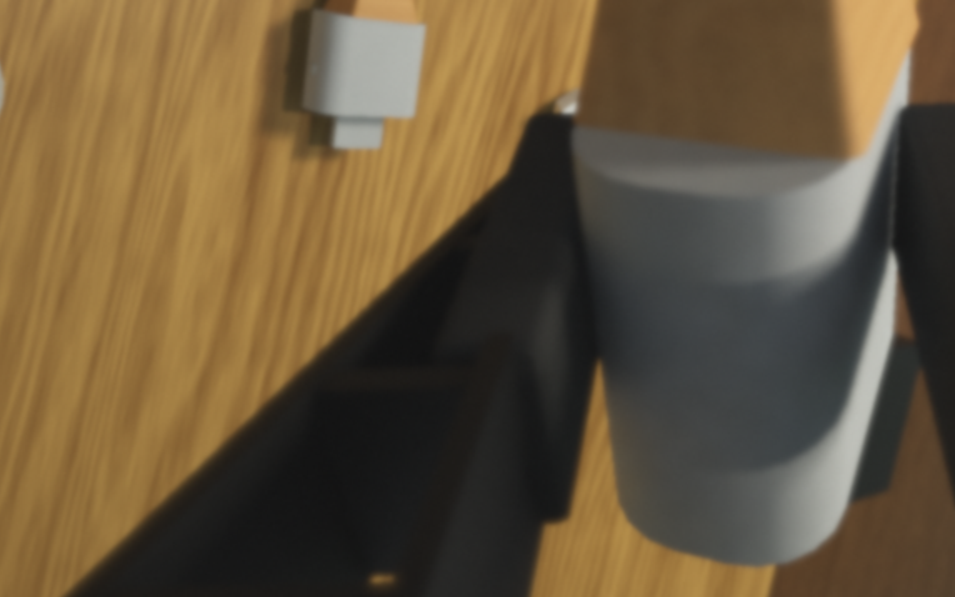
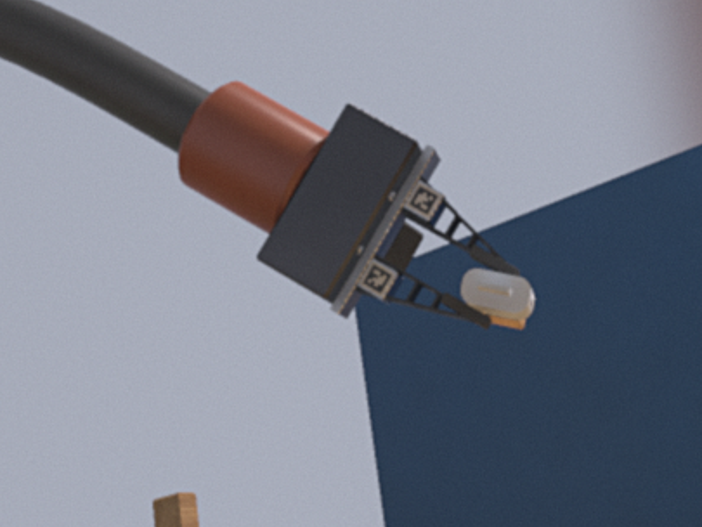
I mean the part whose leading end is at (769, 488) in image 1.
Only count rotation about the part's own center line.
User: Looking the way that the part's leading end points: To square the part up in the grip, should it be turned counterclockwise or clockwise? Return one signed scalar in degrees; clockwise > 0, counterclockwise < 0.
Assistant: -18

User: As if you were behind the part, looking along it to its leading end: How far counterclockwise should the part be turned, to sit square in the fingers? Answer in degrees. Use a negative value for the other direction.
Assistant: 18

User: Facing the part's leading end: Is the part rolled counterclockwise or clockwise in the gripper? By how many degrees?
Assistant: counterclockwise, 18°
